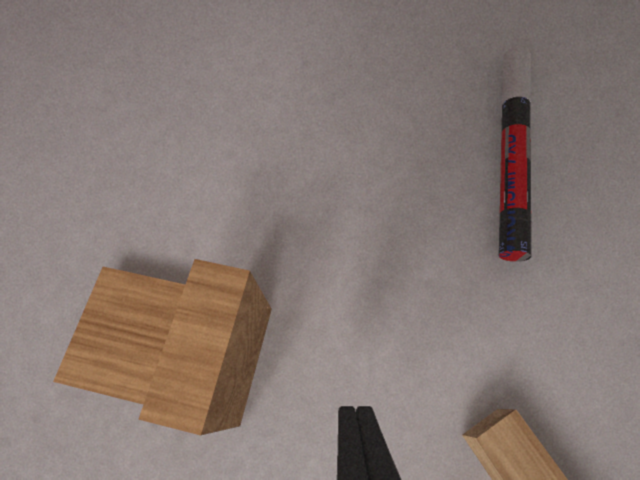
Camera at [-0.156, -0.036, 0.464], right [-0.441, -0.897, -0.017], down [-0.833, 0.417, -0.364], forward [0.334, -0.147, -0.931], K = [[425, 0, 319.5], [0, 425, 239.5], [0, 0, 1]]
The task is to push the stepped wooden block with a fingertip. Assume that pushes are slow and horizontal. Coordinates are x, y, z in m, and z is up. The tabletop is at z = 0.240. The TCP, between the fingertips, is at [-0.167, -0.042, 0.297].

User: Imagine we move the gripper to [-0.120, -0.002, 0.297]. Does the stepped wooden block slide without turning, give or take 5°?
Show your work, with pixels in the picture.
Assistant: The push goes from [355, 425] to [206, 355].
In the picture, it goes mostly left.
The center of mass is at [190, 346]. Projected to the push's height, it's at [164, 335].
The push's line passes through the center of mass.
Pushing left, through the center of mass, slides it with almost no turn.
Answer: Yes
